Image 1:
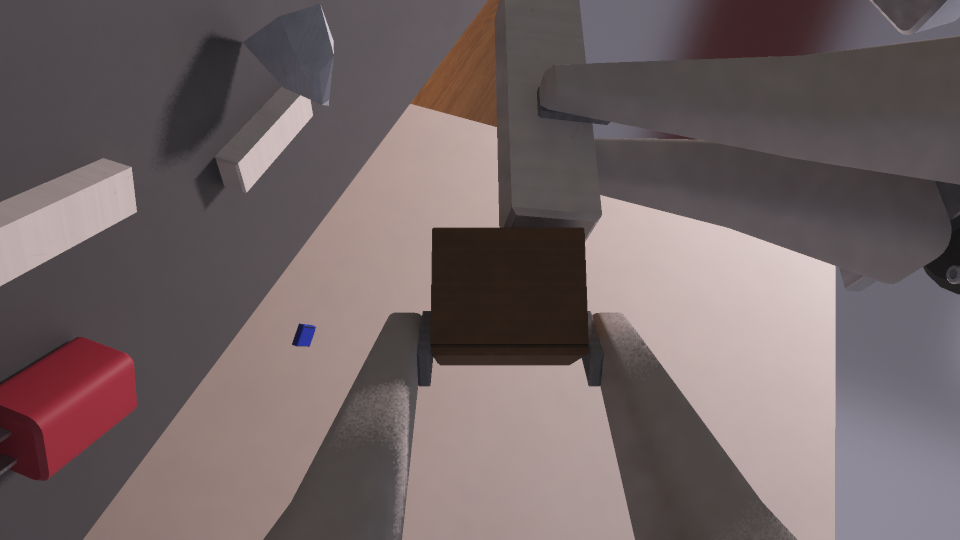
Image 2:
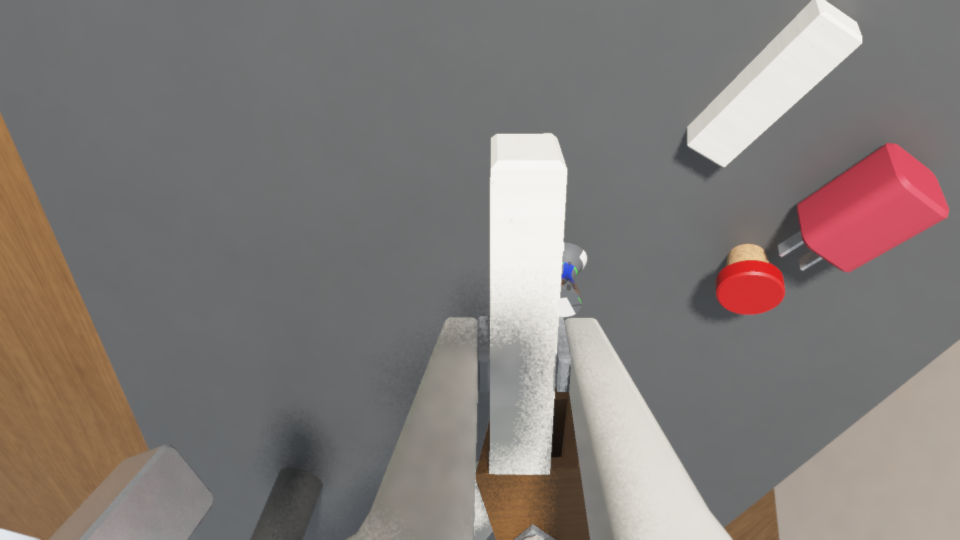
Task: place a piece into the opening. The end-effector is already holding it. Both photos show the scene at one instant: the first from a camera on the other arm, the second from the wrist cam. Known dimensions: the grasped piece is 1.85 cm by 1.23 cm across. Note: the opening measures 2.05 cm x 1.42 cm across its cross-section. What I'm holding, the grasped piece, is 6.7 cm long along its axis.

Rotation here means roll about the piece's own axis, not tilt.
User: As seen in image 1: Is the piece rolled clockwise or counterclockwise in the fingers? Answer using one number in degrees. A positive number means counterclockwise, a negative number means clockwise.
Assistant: 0
